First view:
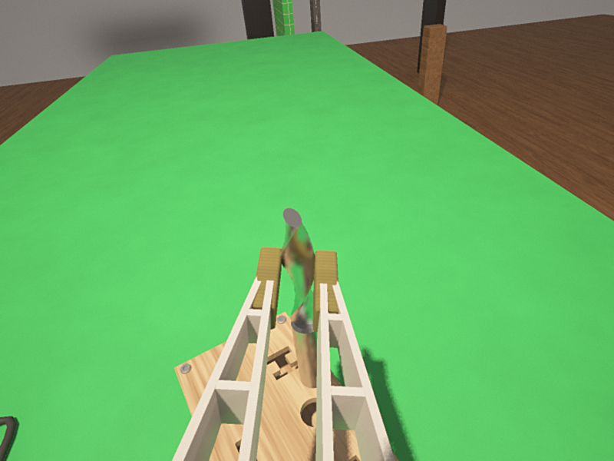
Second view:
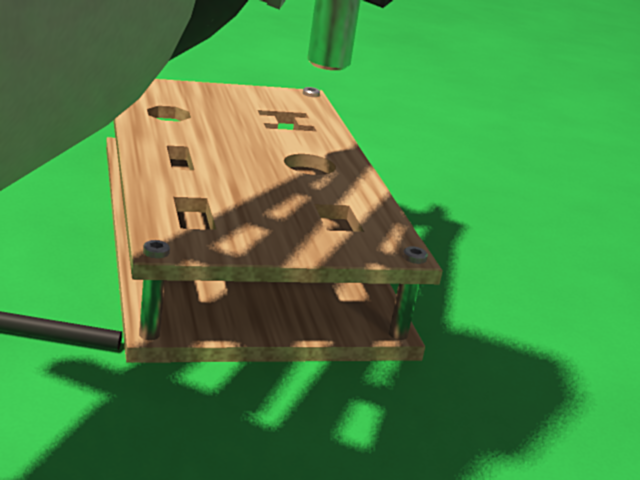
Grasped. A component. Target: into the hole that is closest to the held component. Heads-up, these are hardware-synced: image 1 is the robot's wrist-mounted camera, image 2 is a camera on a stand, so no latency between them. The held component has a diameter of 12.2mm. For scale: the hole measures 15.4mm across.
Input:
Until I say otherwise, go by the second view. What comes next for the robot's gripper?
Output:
It's lined up and straight, so push it straight in.

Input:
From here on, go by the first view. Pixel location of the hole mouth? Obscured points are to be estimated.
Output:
(315, 412)

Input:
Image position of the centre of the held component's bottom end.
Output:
(313, 377)

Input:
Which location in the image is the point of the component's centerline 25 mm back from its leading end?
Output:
(308, 343)

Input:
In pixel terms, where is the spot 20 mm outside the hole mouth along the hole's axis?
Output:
(312, 389)

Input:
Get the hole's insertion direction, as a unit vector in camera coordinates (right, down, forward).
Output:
[0.08, 0.81, 0.58]

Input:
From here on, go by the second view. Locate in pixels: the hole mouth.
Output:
(309, 164)

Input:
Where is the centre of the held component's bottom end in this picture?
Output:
(328, 65)

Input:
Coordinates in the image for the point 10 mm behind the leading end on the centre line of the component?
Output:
(333, 29)

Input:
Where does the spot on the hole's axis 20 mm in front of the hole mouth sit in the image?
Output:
(319, 98)

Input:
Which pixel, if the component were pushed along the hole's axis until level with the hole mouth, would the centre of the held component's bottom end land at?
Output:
(313, 164)

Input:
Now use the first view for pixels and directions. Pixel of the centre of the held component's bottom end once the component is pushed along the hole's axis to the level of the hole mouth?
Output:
(317, 412)

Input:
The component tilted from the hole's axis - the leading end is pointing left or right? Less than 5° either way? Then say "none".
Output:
none
